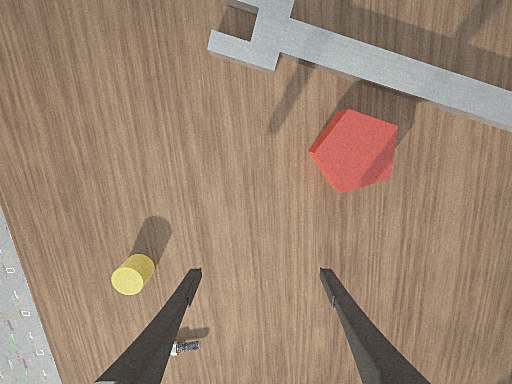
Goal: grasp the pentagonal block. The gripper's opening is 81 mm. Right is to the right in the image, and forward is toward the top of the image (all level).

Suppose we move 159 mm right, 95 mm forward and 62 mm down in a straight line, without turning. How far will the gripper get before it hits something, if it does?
About 116 mm
